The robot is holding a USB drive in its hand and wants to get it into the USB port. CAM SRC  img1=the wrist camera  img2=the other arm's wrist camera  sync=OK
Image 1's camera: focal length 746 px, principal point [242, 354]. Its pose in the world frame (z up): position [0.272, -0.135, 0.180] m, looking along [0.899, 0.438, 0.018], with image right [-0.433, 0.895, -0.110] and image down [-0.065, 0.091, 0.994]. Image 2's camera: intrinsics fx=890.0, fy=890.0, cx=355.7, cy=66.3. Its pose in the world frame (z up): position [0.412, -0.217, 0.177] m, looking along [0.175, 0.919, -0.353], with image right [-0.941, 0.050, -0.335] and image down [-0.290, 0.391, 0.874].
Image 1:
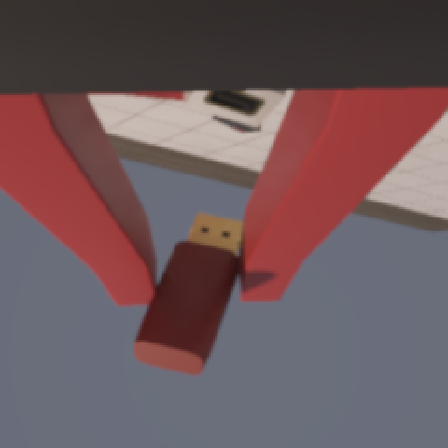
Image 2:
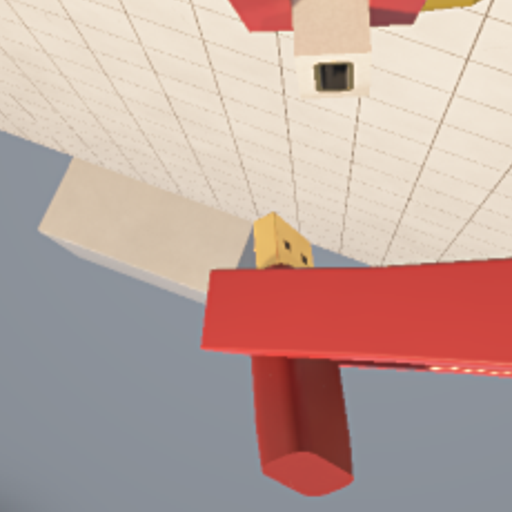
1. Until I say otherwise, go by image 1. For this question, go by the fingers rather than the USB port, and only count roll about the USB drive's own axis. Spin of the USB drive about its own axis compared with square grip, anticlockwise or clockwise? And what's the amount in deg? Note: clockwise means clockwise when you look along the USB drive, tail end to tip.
1° clockwise

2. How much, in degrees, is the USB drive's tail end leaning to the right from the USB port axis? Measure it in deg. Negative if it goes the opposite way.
-18

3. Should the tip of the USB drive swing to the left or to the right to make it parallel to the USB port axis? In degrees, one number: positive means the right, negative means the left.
-18

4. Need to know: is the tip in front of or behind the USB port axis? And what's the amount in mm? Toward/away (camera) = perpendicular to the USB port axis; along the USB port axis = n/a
9.0 mm behind

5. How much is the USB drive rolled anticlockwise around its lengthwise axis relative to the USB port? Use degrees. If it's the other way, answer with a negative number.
28

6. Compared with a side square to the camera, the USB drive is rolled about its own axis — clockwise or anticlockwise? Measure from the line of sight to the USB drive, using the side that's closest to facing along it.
anticlockwise

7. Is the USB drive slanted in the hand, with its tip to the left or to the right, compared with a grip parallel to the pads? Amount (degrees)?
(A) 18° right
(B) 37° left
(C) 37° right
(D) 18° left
A

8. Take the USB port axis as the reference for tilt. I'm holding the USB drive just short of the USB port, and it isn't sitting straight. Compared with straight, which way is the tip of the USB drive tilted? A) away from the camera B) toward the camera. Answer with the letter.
A
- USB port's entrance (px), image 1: [234, 100]
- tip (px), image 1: [221, 223]
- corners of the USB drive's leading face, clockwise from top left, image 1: [198, 211], [245, 221], [244, 234], [198, 224]
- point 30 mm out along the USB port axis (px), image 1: [242, 205]
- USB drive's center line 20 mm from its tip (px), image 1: [198, 281]
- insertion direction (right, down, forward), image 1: [-0.07, -0.94, 0.33]
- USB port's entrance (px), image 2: [334, 77]
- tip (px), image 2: [282, 231]
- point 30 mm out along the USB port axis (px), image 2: [341, 233]
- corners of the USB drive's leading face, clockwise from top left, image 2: [252, 221], [273, 210], [311, 241], [290, 252]
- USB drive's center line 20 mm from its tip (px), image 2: [293, 331]
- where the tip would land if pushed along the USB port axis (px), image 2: [278, 79]
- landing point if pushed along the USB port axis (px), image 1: [215, 124]
